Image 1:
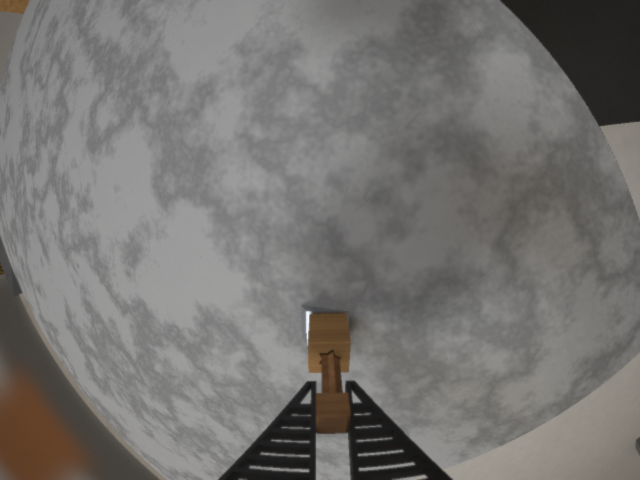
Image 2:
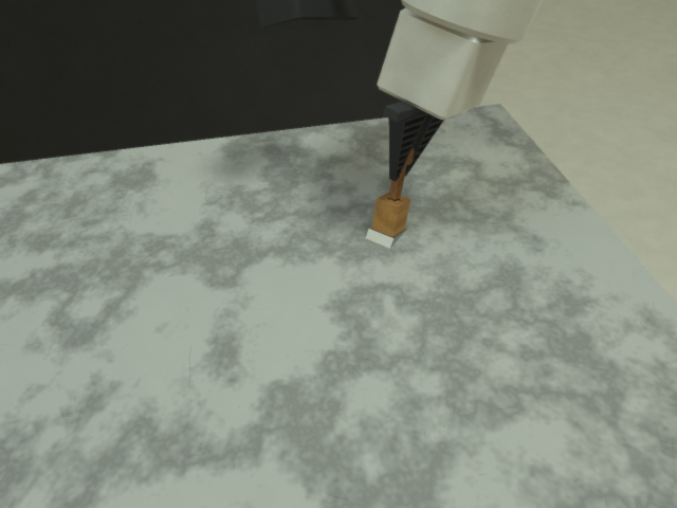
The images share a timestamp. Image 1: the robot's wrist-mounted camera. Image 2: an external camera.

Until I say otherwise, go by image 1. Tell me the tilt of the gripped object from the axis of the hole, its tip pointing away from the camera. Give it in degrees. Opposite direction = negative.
-0.4
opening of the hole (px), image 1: x=329, y=358
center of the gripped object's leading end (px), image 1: x=329, y=358
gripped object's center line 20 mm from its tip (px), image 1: x=331, y=390
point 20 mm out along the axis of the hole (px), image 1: x=330, y=390
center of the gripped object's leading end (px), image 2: x=393, y=198
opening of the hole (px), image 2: x=393, y=198
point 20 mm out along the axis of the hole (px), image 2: x=398, y=171
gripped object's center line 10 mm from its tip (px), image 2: x=396, y=185
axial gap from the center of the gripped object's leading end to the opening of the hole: 0.2 mm
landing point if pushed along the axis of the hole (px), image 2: x=393, y=198
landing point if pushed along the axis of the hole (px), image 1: x=329, y=358
